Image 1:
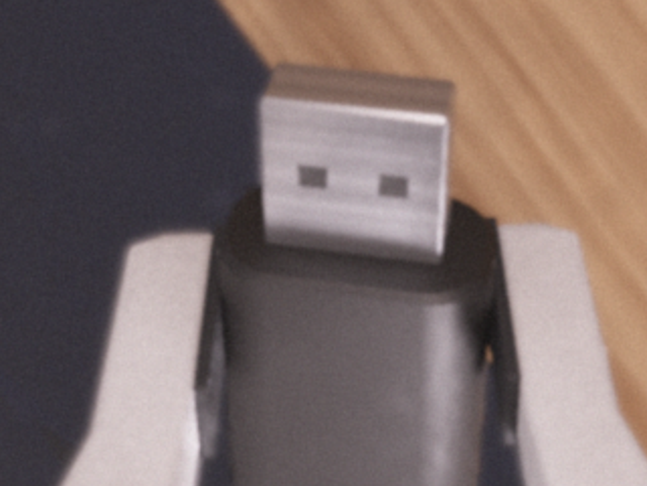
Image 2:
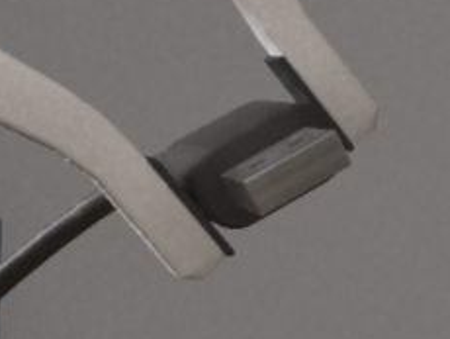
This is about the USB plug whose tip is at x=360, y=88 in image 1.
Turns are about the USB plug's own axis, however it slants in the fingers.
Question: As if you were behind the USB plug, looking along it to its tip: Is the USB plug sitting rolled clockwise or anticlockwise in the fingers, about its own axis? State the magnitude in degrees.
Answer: 11° anticlockwise
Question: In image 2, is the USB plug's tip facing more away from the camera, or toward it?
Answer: toward
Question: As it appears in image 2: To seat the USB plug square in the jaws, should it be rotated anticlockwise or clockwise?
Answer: anticlockwise
